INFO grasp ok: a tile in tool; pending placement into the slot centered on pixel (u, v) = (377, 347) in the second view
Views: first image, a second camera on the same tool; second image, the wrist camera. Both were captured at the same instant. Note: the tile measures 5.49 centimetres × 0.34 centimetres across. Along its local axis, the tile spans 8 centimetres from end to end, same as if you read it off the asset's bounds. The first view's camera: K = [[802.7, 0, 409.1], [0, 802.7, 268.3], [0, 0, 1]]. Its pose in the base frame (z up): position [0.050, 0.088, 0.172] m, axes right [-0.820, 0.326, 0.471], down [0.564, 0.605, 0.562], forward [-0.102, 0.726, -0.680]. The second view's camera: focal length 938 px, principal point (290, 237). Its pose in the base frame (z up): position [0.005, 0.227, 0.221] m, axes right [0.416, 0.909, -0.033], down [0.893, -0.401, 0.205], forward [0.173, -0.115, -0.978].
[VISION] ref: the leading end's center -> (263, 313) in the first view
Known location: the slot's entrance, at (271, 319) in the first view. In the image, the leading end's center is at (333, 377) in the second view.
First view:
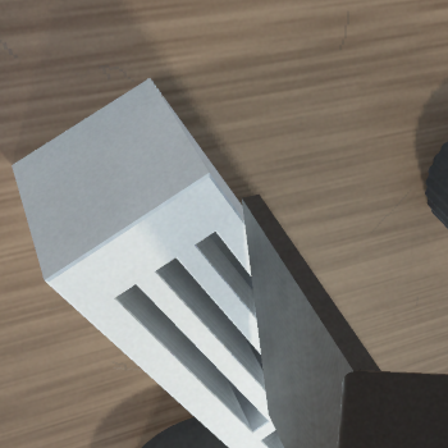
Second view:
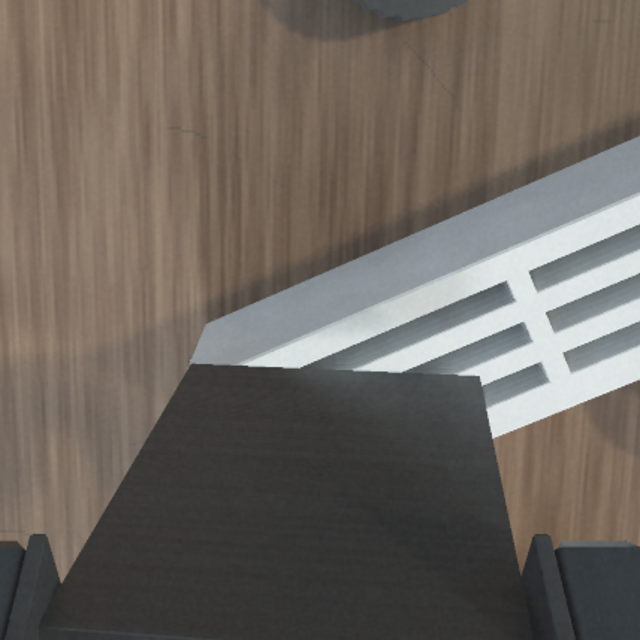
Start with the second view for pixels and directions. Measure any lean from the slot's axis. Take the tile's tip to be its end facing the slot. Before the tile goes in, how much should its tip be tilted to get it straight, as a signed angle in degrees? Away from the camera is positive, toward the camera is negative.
+2°
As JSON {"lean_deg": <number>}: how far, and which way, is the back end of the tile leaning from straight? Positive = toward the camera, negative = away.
{"lean_deg": -2}
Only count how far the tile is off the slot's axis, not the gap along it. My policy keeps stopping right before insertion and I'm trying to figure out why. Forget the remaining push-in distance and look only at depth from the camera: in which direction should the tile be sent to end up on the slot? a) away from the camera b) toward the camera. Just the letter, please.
b
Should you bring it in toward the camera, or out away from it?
In toward the camera
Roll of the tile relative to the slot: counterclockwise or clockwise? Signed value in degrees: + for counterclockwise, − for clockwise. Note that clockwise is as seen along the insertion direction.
-25
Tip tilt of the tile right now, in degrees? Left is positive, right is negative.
-5°
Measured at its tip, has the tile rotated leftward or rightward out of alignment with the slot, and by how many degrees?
Rightward, 5°
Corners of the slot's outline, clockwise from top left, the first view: (195, 245), (215, 231), (330, 378), (315, 389)
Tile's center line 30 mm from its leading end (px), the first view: (315, 406)
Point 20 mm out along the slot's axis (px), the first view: (306, 379)
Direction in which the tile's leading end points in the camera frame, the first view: [-0.44, -0.50, 0.74]
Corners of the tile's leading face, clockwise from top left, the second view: (191, 363), (479, 375), (478, 392), (191, 379)
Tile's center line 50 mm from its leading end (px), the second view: (307, 515)
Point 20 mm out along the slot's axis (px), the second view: (384, 383)
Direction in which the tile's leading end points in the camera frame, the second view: [0.12, -0.24, 0.96]
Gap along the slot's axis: 7.3 mm
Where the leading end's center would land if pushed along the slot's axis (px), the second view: (332, 364)
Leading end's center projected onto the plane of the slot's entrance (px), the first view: (251, 293)
